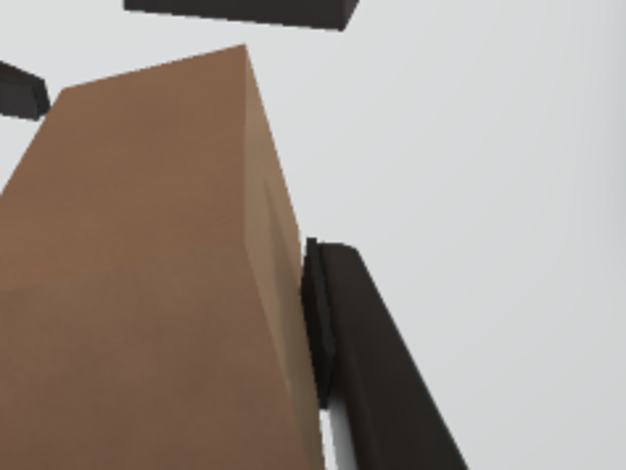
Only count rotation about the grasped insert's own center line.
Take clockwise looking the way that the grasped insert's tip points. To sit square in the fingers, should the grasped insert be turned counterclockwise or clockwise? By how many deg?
Clockwise, 18°
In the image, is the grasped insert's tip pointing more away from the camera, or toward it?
Away
